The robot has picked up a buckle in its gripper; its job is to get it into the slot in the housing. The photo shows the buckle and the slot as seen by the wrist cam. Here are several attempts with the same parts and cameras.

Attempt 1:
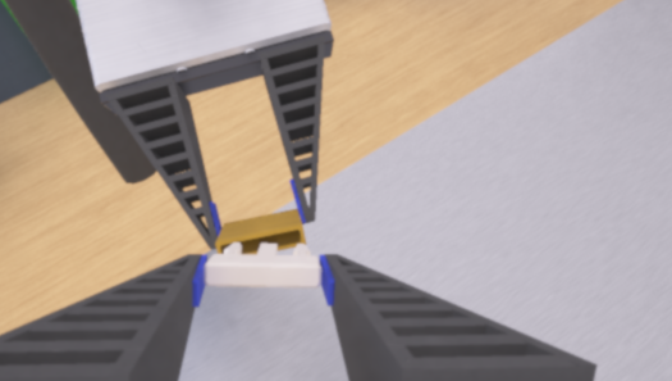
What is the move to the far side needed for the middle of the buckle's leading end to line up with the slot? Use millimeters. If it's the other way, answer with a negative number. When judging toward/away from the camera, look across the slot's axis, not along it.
-1
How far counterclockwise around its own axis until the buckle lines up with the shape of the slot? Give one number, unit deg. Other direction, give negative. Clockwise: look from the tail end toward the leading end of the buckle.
13
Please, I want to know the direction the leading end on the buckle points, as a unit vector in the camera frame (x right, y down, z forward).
[-0.01, -0.07, 1.00]
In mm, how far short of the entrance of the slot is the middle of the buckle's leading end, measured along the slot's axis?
3 mm

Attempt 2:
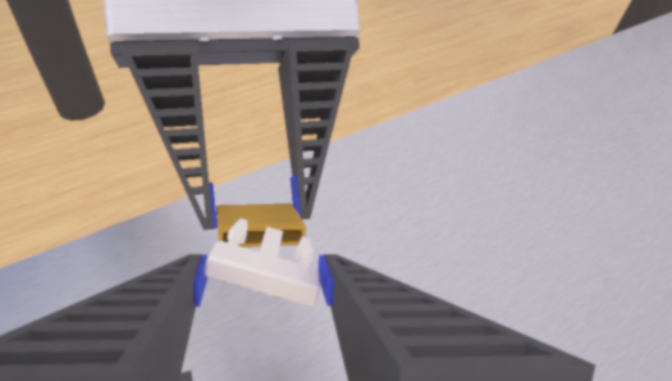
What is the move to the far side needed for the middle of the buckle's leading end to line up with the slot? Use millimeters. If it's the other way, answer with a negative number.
2
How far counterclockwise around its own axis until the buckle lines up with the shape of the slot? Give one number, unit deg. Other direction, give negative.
14
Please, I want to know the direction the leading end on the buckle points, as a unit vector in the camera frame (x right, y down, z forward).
[0.04, -0.27, 0.96]
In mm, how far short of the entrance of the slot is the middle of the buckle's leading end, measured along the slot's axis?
7 mm

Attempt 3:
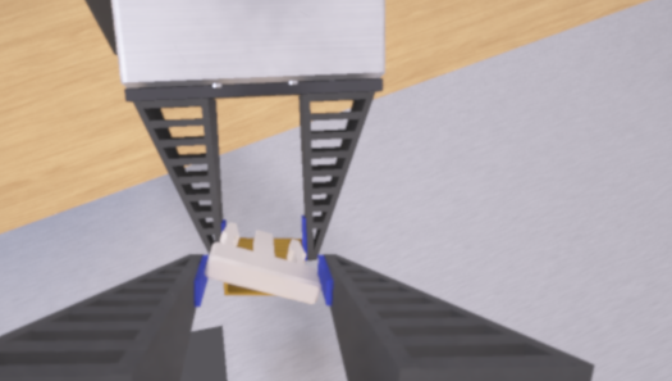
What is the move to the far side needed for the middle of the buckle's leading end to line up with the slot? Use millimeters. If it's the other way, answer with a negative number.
32
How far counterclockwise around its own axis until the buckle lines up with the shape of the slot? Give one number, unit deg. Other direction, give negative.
16
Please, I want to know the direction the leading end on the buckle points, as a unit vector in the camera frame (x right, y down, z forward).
[-0.07, -0.22, 0.97]
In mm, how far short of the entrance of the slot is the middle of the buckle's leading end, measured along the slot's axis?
4 mm

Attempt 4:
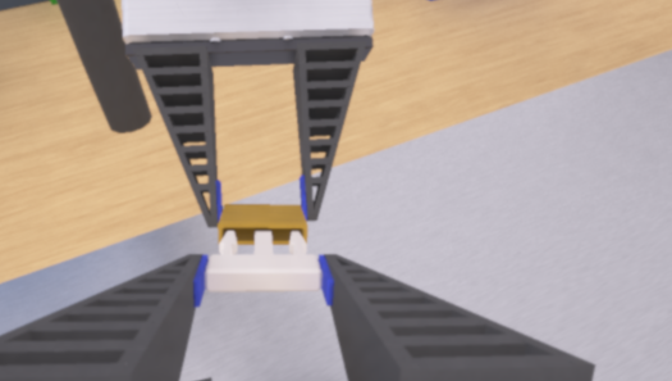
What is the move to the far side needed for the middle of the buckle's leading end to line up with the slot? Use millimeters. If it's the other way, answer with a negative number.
0
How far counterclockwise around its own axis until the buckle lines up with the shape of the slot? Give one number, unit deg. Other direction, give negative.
0
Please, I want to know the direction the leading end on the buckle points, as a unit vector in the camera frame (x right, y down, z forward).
[-0.07, -0.22, 0.97]
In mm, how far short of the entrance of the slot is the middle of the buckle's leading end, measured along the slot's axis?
3 mm

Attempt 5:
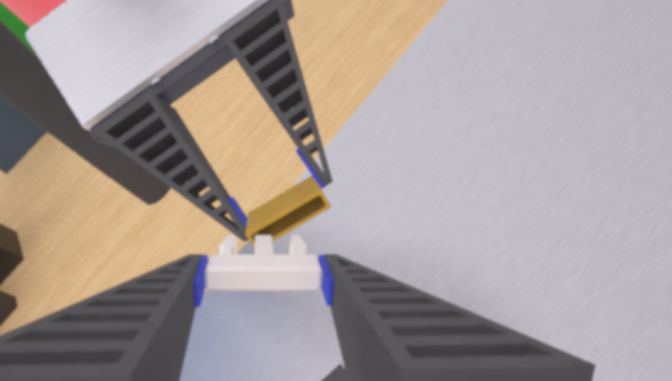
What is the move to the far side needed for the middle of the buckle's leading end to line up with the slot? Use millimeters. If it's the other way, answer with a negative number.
-6
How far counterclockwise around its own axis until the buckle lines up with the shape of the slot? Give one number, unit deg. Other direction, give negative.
32
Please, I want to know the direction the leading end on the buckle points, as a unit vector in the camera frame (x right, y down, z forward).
[-0.07, -0.17, 0.98]
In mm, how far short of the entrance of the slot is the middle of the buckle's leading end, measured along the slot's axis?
6 mm

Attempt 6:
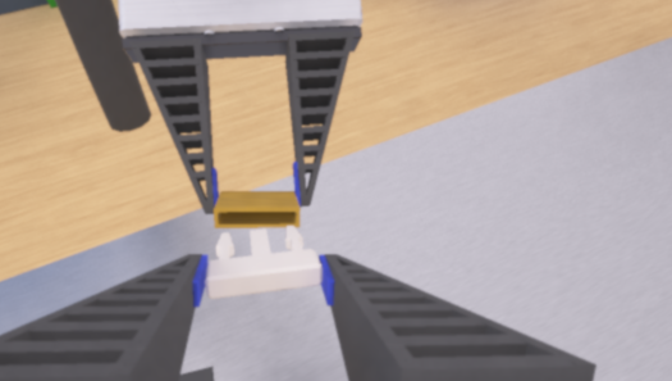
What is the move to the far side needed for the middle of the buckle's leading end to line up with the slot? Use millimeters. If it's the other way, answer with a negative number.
-4
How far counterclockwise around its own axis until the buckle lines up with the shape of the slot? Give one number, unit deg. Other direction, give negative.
-5
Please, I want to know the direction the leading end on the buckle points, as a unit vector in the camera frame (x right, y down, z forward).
[-0.13, -0.25, 0.96]
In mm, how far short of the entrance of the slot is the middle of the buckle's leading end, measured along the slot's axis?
12 mm
